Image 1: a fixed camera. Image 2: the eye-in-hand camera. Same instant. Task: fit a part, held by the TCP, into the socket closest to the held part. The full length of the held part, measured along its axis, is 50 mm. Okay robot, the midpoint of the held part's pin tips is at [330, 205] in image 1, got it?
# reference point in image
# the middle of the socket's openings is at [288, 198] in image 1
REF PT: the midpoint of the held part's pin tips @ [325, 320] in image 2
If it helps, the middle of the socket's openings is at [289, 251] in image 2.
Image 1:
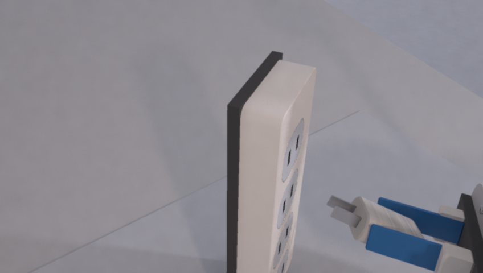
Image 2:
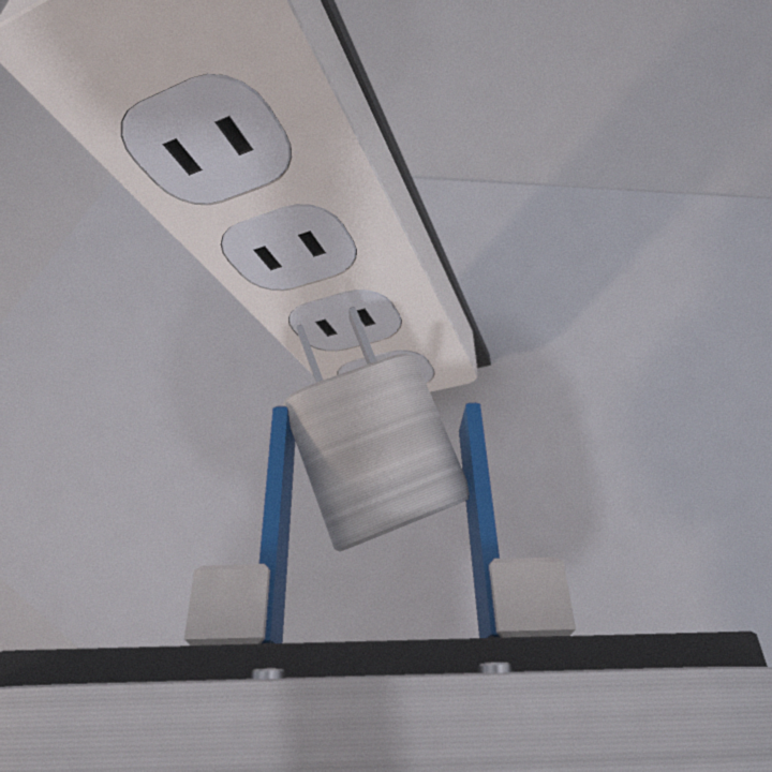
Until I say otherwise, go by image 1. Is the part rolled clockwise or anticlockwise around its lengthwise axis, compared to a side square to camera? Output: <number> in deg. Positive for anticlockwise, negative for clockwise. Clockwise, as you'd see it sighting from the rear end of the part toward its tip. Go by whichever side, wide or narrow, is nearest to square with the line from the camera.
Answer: 21

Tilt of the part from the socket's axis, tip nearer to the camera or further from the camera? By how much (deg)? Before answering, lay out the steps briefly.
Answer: If it were straight, the part would be seen about 85° from end-on
It's seen about 110° from end-on
Its rear end leans 110 - 85 = 25° further from the camera, so its tip points nearer to the camera
So: 25 degrees nearer

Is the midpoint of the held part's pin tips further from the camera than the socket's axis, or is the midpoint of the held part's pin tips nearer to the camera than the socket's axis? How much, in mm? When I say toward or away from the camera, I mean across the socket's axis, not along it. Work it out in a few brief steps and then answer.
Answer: Image 1: tip at [330, 205], socket at [288, 198]
Image 2: tip at [325, 320], socket at [289, 251]
Let g be the gap along the axis, d the offset away from image 1's camera, and s the offset downward in image 1
s ≈ -3.1 mm
In image 1 it looks 22.6 mm out along the axis: 0.98 g + 0.18 d = 22.6
In image 2 it looks 9.5 mm across the axis (right is positive): 0.98 d - 0.19 s = 9.5
Solving: g = 21.4 mm, d = 9.1 mm
So: 9.1 mm further

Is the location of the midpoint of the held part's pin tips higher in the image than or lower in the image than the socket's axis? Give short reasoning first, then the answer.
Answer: Tip at [330, 205], socket at [288, 198]
Gap along the axis ≈ 21.3 mm
Pushed straight in, it lands at [292, 193]
Its miss has a component of 5.9 px toward the top of the picture
Scale that way ≈ 1.88 px/mm
Offset = 5.9 / 1.88 = 3.1 mm
So: Higher

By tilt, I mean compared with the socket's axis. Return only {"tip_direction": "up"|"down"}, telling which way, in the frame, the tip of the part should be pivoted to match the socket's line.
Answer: {"tip_direction": "down"}

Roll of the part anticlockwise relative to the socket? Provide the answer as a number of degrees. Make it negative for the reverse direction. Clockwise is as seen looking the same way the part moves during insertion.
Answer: -22
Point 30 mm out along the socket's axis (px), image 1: [344, 215]
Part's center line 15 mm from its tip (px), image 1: [355, 216]
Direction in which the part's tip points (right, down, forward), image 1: [-0.90, -0.41, -0.11]
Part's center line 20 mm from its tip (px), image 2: [356, 398]
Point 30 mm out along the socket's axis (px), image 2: [281, 350]
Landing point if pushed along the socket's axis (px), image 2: [328, 252]

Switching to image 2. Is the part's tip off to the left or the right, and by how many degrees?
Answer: The left, 22°

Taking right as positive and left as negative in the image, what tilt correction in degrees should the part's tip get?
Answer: 22°

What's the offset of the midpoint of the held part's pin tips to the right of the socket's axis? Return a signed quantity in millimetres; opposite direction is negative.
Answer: 9.6

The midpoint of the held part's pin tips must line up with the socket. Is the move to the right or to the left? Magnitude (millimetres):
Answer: 9.6 mm left
